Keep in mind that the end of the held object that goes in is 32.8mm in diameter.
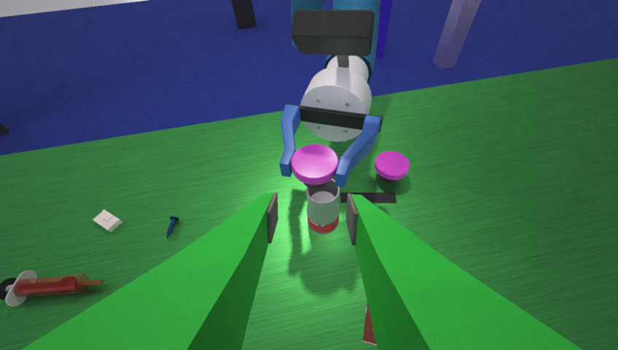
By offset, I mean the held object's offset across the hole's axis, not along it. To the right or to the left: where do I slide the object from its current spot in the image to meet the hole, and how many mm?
To the right, 7.6 mm

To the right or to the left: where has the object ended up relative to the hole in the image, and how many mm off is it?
To the left, 7.6 mm

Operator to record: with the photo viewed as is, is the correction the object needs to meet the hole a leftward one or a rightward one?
Rightward

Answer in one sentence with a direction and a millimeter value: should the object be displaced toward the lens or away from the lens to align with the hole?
It should be displaced 2.5 mm toward the lens.
